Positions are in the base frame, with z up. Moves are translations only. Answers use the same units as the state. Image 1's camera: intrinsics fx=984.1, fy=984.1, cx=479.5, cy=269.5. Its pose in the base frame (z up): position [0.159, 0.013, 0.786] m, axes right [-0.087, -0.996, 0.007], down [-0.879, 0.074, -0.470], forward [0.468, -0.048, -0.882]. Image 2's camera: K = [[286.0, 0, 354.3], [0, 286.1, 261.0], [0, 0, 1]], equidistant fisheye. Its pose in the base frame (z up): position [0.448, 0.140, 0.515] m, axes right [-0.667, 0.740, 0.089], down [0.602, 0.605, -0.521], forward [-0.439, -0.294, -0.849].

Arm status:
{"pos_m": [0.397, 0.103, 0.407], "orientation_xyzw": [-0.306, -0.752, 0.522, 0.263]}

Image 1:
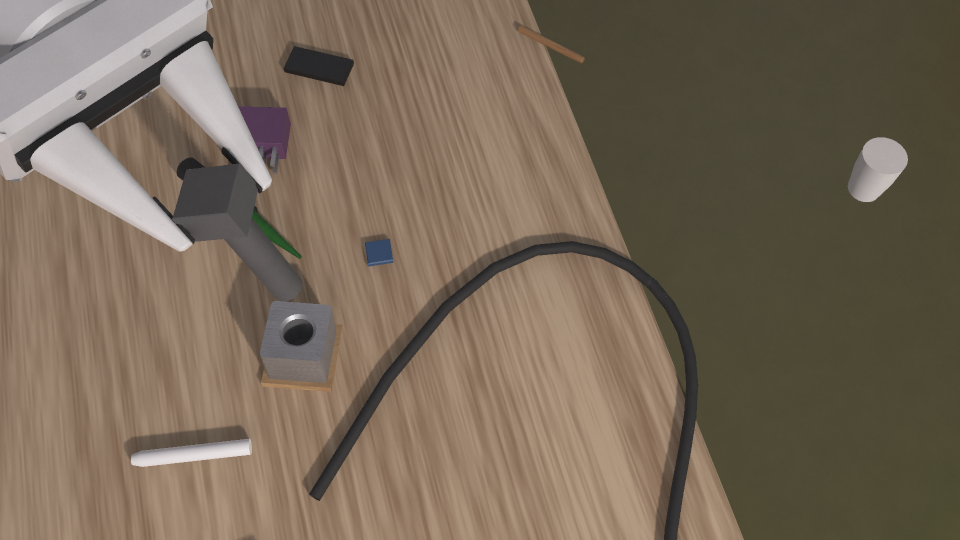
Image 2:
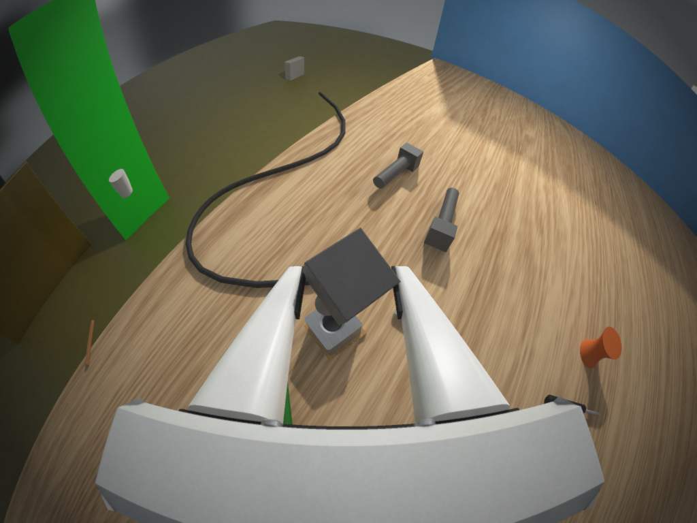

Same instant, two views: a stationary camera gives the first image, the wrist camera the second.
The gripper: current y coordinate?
0.103
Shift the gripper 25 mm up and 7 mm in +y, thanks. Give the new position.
[0.397, 0.110, 0.432]
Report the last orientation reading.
[-0.306, -0.752, 0.522, 0.263]
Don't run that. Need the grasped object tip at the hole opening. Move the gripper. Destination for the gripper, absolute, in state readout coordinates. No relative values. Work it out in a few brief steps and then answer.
Now at [0.397, 0.103, 0.407]
Move by [-0.005, 0.001, -0.042]
x: 0.397 - 0.005 = 0.392
y: 0.103 + 0.001 = 0.104
z: 0.407 - 0.042 = 0.365
So: [0.392, 0.104, 0.365]
